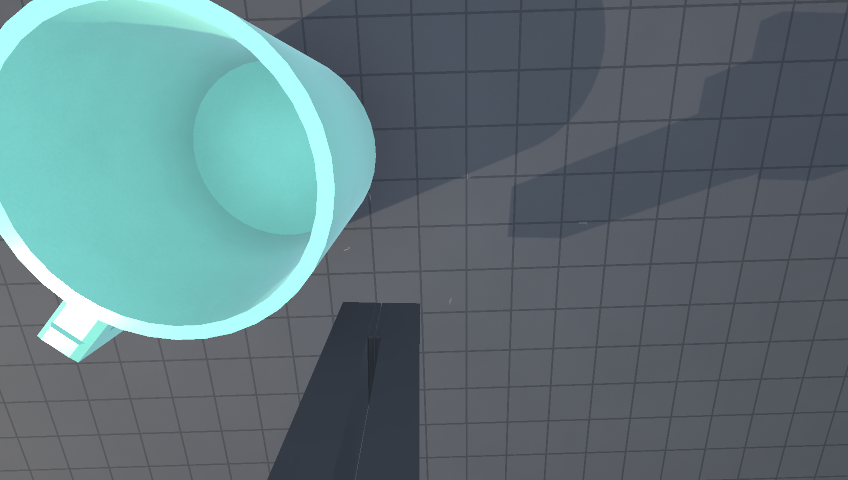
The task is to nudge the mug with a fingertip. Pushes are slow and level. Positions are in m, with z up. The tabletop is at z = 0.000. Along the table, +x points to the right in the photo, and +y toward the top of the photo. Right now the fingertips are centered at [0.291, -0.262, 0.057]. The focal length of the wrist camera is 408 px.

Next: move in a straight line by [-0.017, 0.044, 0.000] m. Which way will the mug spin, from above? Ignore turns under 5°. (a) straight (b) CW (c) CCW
c

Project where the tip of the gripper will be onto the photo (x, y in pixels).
[309, 179]

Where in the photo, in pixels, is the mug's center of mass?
[235, 174]

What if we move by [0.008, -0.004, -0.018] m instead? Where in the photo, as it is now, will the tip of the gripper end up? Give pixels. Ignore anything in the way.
[409, 316]

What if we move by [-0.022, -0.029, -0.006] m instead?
[318, 403]

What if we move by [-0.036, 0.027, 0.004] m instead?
[238, 247]

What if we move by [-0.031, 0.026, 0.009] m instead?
[253, 256]

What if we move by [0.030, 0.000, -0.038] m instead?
[470, 282]

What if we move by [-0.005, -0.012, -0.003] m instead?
[367, 363]

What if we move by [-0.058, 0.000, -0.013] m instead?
[202, 313]

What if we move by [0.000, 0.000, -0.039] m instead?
[391, 281]
